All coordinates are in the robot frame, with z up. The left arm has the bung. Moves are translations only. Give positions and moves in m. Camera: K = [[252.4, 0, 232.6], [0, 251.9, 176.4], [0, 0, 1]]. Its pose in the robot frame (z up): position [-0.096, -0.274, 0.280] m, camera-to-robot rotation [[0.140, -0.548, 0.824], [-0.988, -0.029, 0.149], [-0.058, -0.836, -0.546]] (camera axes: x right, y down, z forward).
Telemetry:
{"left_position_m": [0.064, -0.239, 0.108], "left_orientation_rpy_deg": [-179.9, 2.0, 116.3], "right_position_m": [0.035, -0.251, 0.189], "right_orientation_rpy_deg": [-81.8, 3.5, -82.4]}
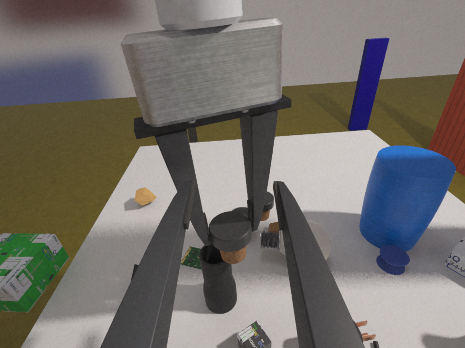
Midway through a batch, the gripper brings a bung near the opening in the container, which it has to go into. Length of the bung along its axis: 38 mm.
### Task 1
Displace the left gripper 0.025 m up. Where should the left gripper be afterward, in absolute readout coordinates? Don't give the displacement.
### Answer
[0.064, -0.239, 0.133]

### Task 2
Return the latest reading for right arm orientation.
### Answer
[-81.8, 3.5, -82.4]
